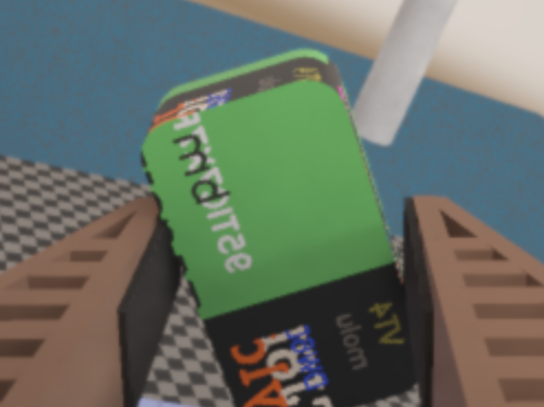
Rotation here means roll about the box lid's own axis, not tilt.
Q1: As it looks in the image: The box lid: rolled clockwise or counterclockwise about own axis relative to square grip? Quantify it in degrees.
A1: Counterclockwise, 16°

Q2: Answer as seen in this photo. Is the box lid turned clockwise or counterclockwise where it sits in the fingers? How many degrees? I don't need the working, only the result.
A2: Counterclockwise, 16°

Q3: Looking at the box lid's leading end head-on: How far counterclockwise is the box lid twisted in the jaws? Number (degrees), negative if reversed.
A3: -16

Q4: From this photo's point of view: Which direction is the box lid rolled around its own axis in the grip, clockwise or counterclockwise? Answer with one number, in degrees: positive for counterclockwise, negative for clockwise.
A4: 16
